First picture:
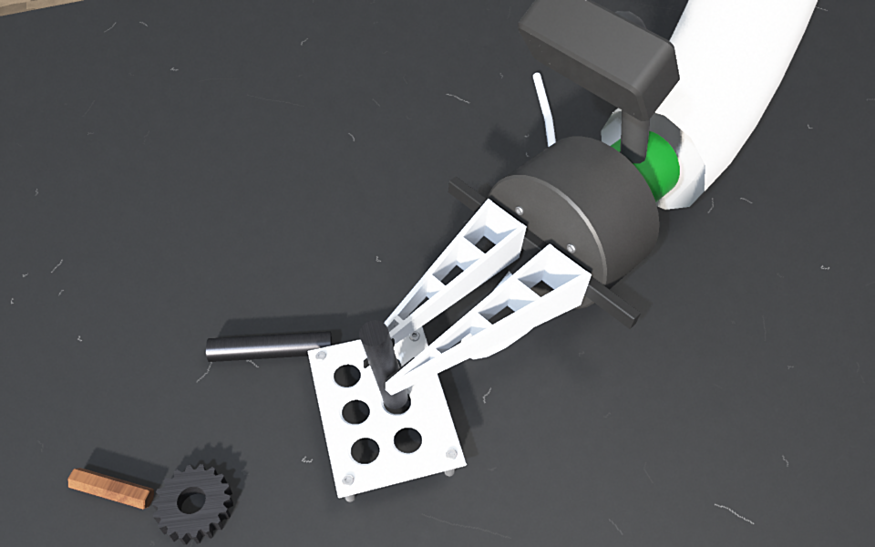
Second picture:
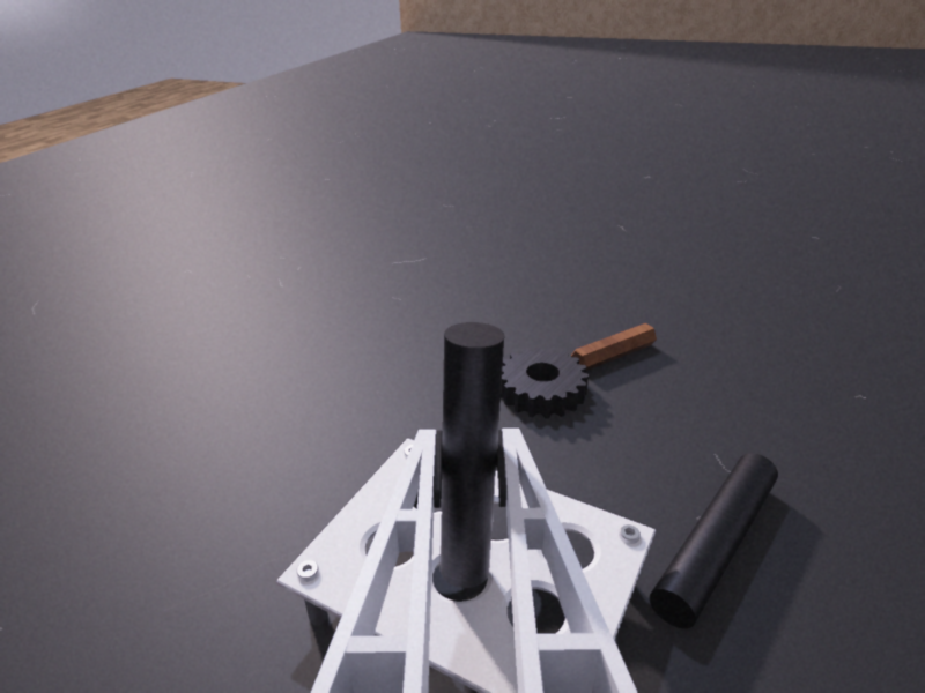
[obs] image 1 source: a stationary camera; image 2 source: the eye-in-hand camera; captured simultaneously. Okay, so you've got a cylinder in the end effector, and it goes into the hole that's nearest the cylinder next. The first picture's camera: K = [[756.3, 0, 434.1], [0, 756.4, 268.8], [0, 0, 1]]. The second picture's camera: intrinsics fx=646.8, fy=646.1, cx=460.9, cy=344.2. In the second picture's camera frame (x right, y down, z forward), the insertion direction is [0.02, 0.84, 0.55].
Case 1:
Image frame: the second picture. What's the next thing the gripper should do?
Tilt the cylinder's back end 3° left and 8° toward the camera, pivoting on its bottom. Shift the cylinder 0.0013 m left. Then guide it straight in.
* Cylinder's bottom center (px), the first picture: (395, 397)
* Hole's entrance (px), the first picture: (397, 400)
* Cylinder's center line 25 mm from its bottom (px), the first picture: (387, 374)
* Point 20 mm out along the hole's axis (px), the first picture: (397, 380)
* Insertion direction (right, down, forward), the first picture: [-0.03, 0.61, 0.79]
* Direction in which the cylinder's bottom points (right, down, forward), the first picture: [0.10, 0.56, 0.82]
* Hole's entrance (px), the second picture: (459, 574)
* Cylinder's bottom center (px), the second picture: (464, 568)
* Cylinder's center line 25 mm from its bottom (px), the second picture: (468, 485)
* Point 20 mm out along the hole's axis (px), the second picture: (457, 518)
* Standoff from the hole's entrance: 0.0020 m
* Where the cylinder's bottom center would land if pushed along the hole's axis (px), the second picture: (465, 573)
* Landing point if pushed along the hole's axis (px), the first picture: (395, 399)
